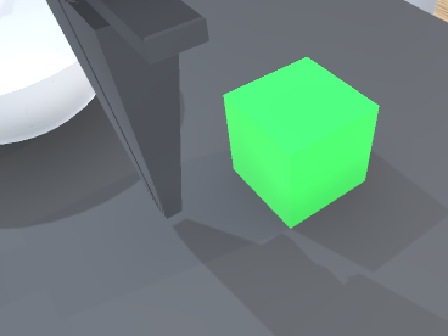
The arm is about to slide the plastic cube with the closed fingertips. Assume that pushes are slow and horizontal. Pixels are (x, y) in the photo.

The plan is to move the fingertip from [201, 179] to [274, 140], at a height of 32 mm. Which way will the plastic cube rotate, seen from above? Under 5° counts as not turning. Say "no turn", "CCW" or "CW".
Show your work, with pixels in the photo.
In the photo, it goes mostly right.
The center of mass is at [298, 140]. Projected to the push's height, it's at [299, 126].
The push's line passes through the center of mass.
Pushing right, through the center of mass, slides it with almost no turn.
Answer: no turn
